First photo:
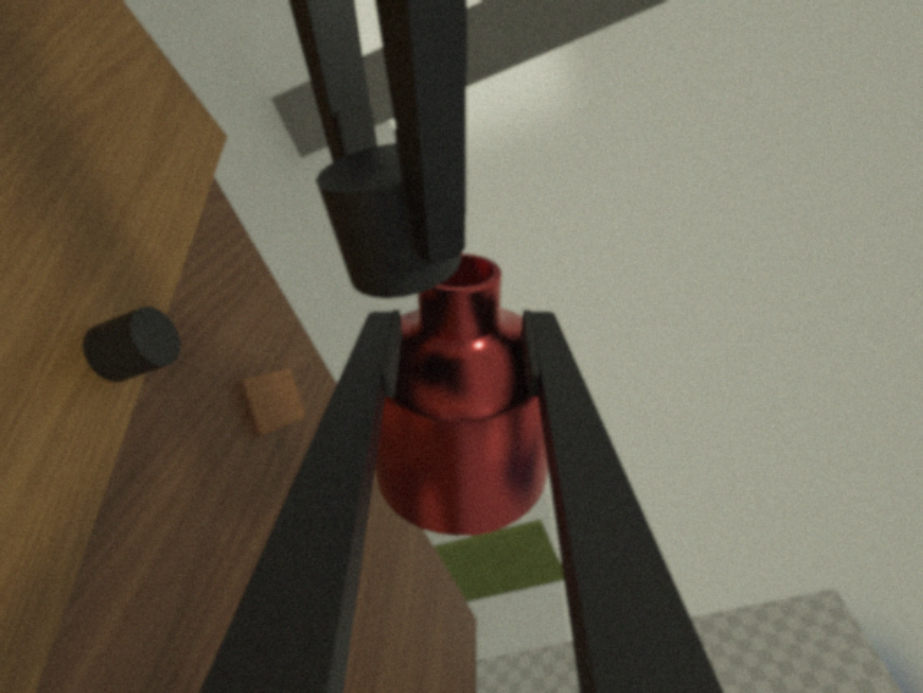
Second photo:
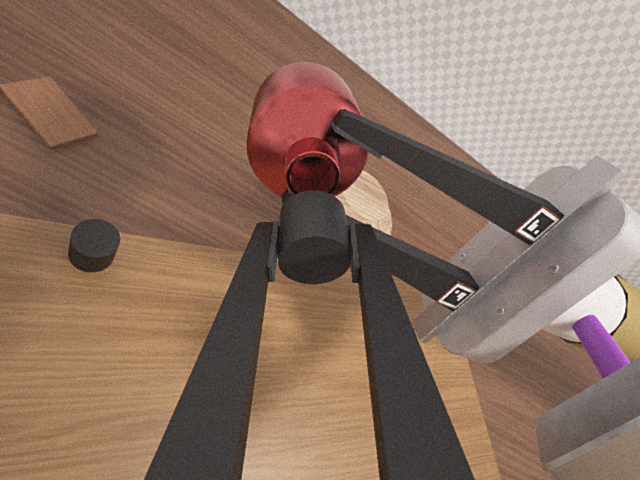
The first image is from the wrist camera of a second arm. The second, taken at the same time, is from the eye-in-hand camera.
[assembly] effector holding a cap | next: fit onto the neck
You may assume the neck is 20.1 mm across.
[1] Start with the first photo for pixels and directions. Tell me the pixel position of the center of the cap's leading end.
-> (405, 267)
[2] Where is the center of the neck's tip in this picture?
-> (458, 270)
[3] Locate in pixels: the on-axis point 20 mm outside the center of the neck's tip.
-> (457, 185)
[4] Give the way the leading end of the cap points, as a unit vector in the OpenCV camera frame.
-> [0.17, 0.78, 0.61]
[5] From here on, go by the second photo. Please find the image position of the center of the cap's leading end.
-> (312, 215)
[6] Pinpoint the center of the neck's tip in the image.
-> (312, 177)
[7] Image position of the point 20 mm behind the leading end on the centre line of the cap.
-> (314, 255)
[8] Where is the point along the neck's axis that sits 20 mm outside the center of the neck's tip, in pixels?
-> (317, 206)
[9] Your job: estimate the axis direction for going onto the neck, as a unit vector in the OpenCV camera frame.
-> [-0.08, -0.60, 0.80]
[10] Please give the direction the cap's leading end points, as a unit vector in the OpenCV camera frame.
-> [-0.04, -0.72, 0.69]
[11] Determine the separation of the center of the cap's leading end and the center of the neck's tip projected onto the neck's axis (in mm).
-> 4.4 mm
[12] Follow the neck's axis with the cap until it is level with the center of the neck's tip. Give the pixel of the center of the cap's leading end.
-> (311, 209)
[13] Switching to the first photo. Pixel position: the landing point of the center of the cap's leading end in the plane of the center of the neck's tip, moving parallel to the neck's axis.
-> (407, 285)
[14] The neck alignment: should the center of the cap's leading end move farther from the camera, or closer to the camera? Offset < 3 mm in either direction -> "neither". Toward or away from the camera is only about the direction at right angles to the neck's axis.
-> Farther
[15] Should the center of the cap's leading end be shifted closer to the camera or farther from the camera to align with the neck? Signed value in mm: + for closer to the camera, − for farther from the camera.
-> -6.3
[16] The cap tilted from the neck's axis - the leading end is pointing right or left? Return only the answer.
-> Right
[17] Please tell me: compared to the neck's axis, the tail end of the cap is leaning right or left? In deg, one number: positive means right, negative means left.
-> -9
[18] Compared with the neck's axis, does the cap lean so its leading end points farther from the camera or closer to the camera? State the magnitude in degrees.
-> Farther, 3 deg
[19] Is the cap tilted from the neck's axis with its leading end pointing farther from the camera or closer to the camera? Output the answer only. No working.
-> Farther
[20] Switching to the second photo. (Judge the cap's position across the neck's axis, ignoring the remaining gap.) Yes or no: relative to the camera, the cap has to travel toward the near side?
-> Yes
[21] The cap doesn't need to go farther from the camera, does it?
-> No, it doesn't.
